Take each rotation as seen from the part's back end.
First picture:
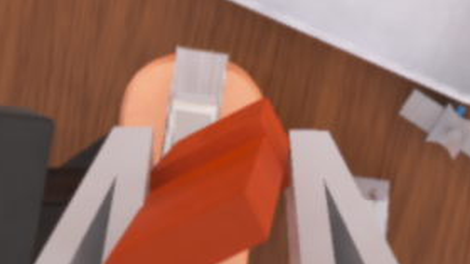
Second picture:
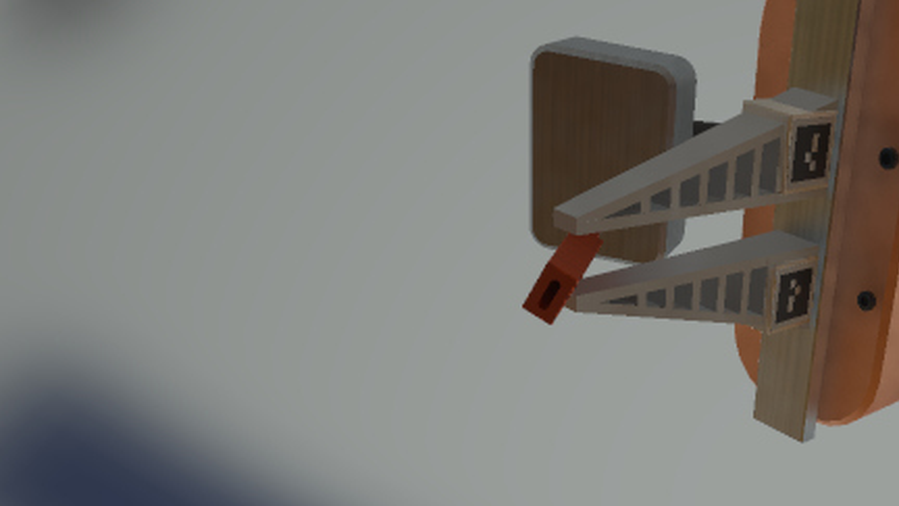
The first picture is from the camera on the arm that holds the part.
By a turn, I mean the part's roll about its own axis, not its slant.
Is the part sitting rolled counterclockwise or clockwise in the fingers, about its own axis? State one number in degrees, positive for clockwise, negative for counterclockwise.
-28
